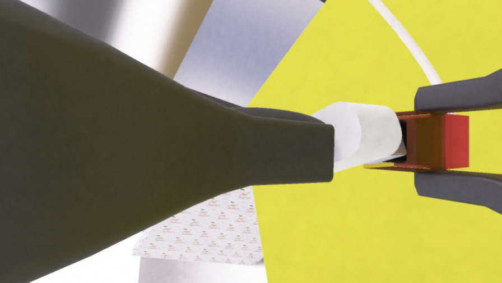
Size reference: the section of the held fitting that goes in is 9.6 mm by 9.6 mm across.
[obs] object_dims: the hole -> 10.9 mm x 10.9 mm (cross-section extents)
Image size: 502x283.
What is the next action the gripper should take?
Turn the held fitting 17.4 degrees clockwise, as seen from its back end. Then push it straight in.
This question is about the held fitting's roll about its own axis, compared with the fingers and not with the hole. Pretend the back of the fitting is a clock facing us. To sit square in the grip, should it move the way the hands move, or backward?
It should move the way the hands move, 17.3°.
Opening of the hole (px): (386, 141)
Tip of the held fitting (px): (386, 141)
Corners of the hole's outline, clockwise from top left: (368, 121), (406, 119), (406, 163), (368, 161)
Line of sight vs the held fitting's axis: 33.2 degrees
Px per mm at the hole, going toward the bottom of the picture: 3.8
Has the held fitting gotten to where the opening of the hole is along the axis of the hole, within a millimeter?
Yes
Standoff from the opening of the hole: 0.2 mm
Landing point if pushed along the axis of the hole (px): (386, 141)
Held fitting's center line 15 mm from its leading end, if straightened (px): (348, 141)
